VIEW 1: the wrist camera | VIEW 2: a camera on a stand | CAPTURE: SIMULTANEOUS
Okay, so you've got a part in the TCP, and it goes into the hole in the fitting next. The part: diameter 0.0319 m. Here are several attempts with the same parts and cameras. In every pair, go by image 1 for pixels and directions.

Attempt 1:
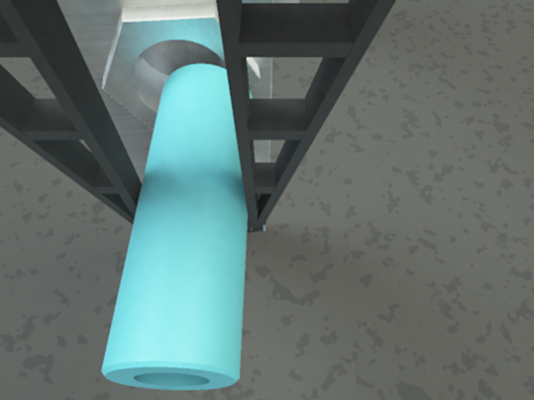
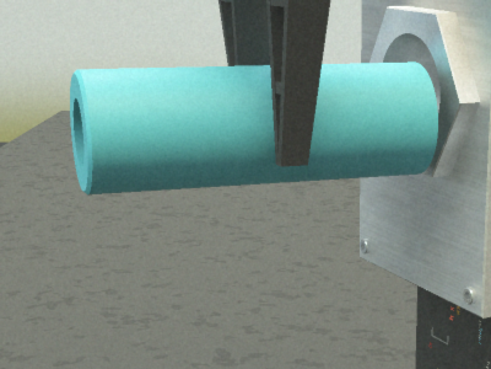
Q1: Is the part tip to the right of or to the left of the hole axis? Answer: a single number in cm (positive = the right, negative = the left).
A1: 0.82

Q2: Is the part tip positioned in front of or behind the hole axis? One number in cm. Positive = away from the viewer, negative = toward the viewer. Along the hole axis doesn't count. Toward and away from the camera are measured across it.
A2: 0.61

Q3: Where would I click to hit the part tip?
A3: (208, 102)

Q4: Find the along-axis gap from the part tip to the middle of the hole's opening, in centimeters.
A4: 0.26 cm

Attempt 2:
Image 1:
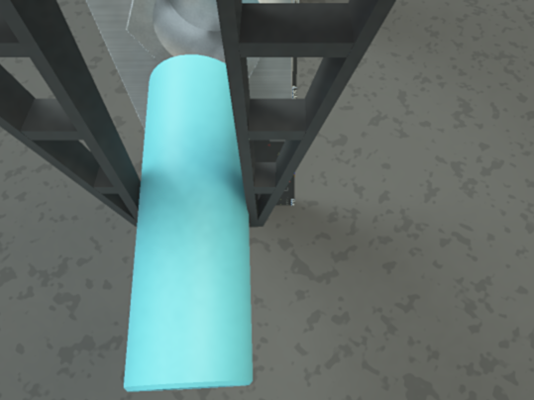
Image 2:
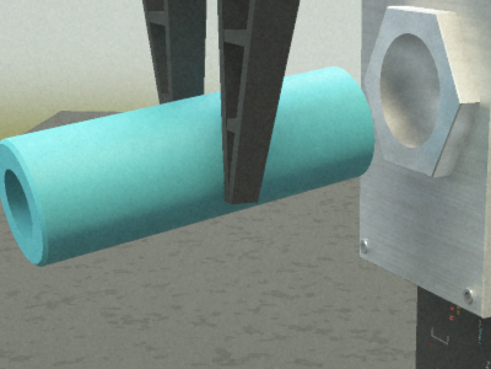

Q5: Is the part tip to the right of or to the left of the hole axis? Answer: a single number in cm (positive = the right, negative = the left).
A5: 0.25

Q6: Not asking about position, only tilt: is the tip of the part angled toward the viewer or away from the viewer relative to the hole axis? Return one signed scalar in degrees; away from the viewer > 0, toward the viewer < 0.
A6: -5.8

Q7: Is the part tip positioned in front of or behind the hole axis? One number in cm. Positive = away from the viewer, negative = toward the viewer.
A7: 0.73

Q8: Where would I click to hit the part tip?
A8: (198, 91)

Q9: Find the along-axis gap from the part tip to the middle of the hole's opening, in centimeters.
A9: 2.21 cm
